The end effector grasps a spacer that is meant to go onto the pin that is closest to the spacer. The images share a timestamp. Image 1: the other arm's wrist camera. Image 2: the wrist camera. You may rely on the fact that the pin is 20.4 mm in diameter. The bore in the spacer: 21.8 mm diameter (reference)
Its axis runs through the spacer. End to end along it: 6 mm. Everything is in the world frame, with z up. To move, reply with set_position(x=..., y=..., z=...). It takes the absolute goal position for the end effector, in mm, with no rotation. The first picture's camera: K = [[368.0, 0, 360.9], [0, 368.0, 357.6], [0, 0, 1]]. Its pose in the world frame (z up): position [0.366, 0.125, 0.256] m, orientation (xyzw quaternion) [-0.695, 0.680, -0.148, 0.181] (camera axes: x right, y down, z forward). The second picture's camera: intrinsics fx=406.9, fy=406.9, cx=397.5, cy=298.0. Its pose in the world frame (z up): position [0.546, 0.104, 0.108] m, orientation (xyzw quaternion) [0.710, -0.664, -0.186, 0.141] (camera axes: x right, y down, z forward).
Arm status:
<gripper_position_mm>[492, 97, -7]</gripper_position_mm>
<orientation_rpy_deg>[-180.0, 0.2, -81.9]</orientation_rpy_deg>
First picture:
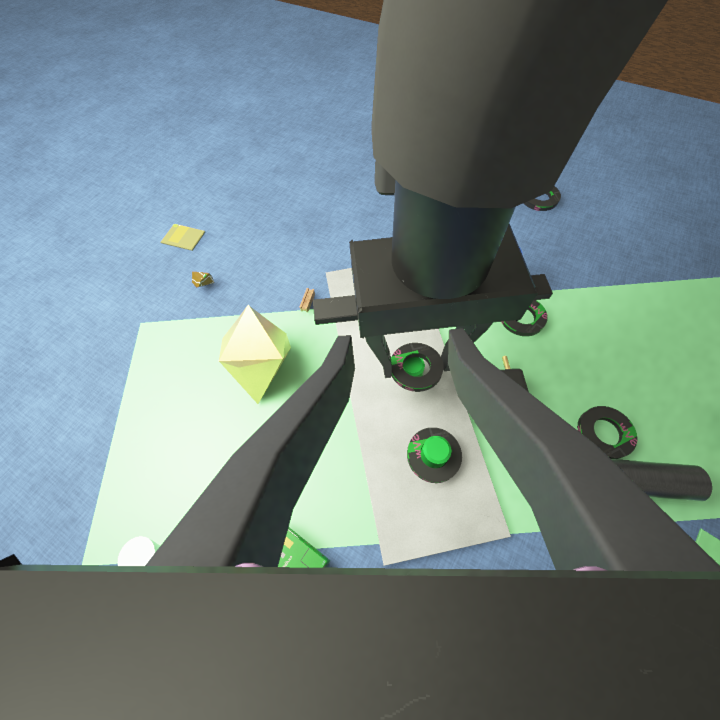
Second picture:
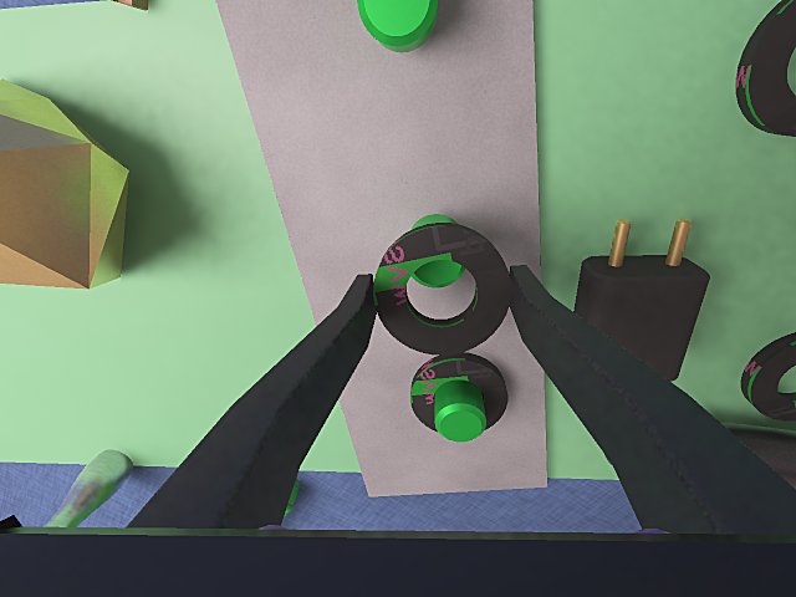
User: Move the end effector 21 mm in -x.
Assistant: set_position(x=471, y=97, z=-7)

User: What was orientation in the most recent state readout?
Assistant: [-180.0, 0.2, -81.9]
